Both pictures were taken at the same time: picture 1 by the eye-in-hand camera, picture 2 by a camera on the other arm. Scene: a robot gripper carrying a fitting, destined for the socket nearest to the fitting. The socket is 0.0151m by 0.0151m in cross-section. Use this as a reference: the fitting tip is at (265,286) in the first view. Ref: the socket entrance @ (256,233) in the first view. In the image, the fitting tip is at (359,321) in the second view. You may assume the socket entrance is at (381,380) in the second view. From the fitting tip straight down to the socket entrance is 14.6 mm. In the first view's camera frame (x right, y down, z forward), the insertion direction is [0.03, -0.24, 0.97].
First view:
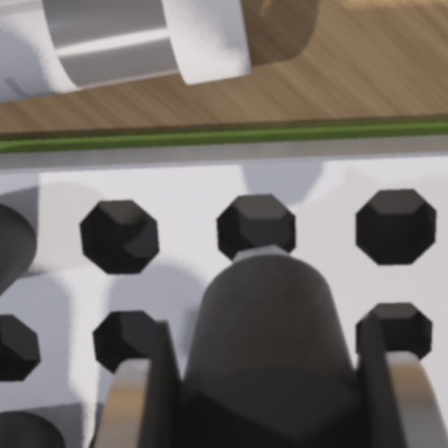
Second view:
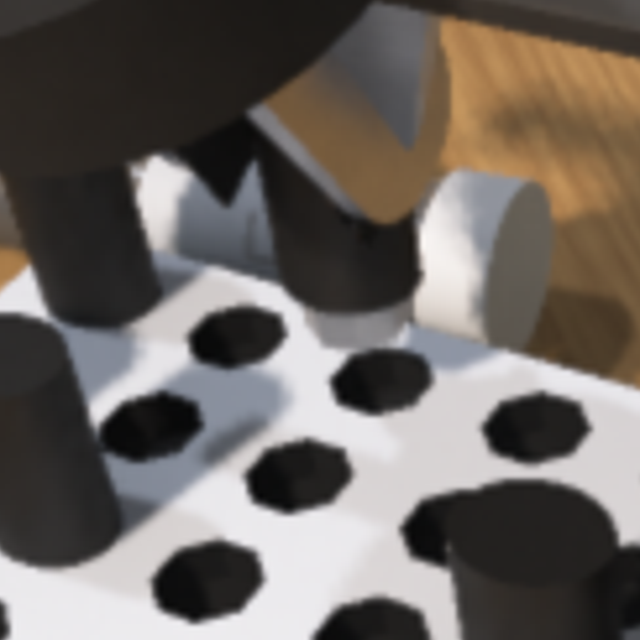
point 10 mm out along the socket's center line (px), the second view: (372,327)

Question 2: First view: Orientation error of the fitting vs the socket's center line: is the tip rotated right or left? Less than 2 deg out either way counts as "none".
none

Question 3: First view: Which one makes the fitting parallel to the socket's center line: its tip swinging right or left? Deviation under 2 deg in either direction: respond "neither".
neither

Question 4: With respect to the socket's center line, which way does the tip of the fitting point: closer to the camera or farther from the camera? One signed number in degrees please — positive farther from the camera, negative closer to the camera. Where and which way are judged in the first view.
0.7
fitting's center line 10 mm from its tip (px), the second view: (349,262)
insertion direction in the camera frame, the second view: [0.08, 0.65, 0.75]

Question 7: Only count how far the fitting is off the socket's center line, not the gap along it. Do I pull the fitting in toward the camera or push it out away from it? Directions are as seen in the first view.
Pull it in toward the camera, 4.3 mm.

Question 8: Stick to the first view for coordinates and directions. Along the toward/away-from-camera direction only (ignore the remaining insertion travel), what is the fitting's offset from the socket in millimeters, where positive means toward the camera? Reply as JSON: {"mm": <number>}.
{"mm": -4.3}
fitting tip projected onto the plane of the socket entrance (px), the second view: (373,400)
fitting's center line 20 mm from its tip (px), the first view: (267,348)
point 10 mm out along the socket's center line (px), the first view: (256,252)
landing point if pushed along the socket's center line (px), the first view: (264,254)

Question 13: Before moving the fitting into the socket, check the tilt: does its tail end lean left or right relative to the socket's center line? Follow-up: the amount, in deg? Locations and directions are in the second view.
0.0 deg
